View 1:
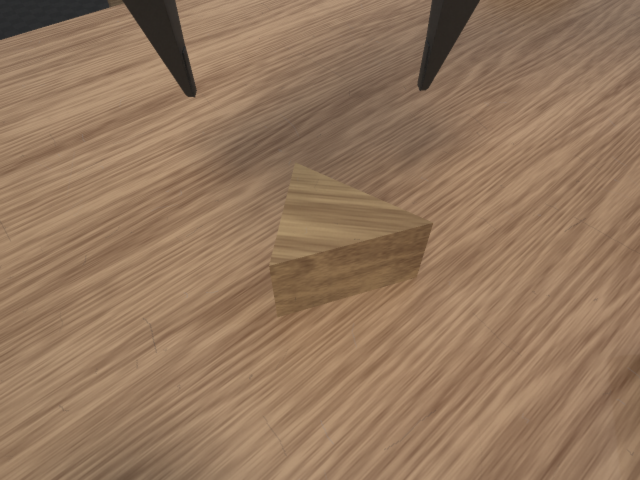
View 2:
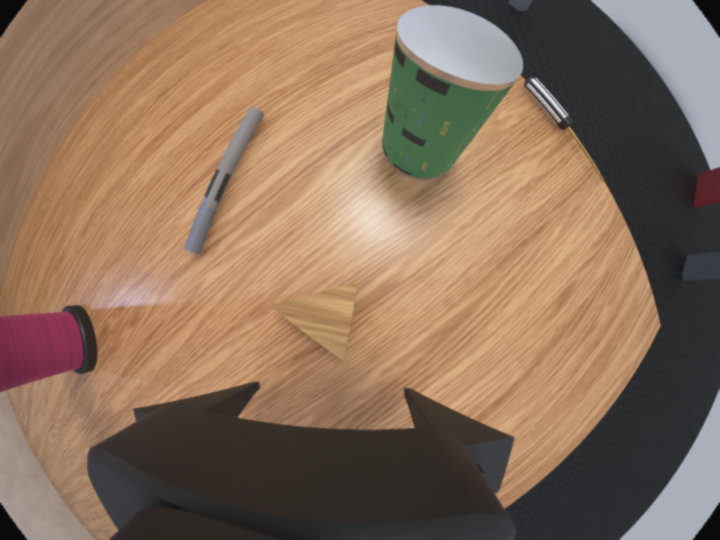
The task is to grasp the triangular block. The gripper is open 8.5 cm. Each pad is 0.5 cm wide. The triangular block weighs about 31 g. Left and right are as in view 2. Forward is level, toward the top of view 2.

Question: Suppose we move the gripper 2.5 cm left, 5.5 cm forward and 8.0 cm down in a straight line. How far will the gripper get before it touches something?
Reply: About 7.7 cm
